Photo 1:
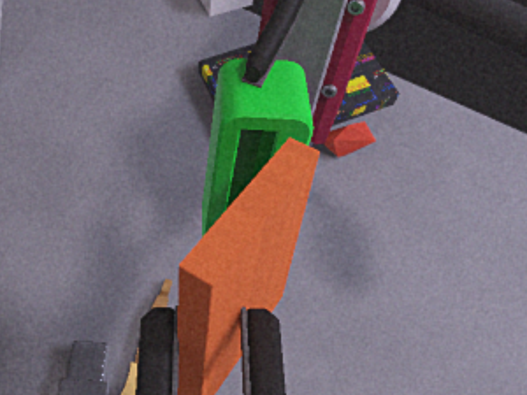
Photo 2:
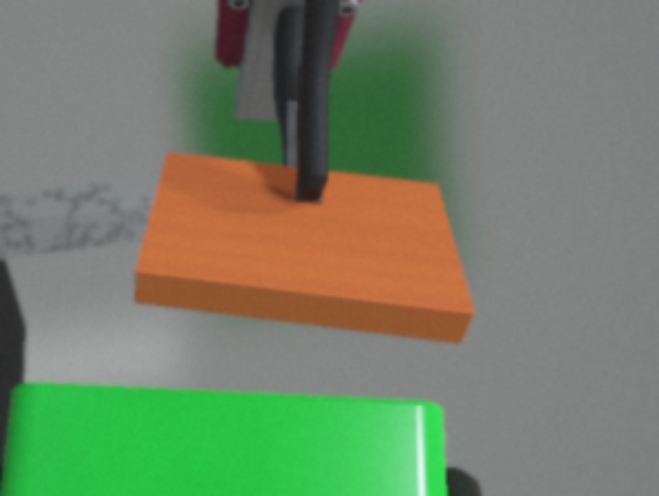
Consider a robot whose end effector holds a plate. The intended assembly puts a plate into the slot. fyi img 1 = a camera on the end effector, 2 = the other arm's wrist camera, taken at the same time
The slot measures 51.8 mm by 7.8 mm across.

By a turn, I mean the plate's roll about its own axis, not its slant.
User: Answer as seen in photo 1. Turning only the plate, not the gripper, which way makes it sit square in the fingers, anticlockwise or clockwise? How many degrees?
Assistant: 1.6 degrees anticlockwise
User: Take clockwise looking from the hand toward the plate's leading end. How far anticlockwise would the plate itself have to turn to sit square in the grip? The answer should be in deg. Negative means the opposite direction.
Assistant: 1.6
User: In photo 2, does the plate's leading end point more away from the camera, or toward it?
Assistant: toward
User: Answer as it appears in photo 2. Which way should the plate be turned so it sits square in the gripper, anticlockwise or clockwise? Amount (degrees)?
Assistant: 1.6 degrees clockwise
